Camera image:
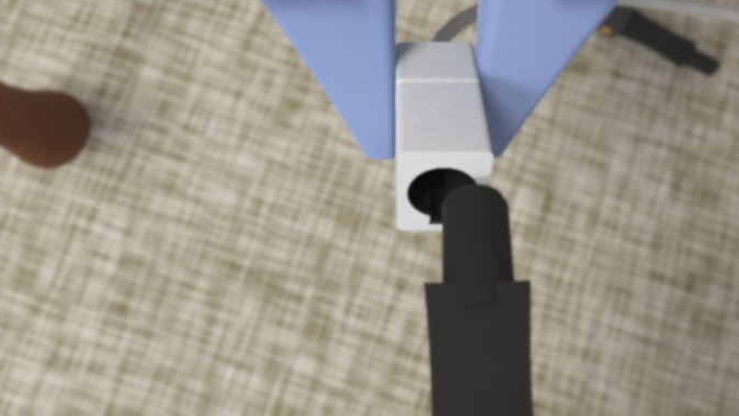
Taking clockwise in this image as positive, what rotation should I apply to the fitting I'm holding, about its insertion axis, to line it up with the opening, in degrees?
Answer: +9°
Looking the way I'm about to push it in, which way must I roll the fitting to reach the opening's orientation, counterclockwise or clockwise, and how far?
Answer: Clockwise, 9°.
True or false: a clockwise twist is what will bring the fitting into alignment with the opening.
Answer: True
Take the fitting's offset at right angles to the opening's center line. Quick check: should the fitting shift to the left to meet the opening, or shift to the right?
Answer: It should shift to the left.
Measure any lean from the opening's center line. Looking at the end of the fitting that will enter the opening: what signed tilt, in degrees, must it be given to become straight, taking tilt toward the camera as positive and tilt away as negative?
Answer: -9°
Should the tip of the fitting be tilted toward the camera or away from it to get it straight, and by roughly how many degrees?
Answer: Away from the camera, 9°
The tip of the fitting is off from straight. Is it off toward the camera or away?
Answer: toward
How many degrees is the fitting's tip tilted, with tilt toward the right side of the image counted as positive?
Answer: 5°
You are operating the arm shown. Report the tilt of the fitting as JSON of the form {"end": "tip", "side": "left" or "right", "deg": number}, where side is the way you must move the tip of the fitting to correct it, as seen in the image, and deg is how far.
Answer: {"end": "tip", "side": "left", "deg": 5}
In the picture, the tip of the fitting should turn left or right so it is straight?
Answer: left
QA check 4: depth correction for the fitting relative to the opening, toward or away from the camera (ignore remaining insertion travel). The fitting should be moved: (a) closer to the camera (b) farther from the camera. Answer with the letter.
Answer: a
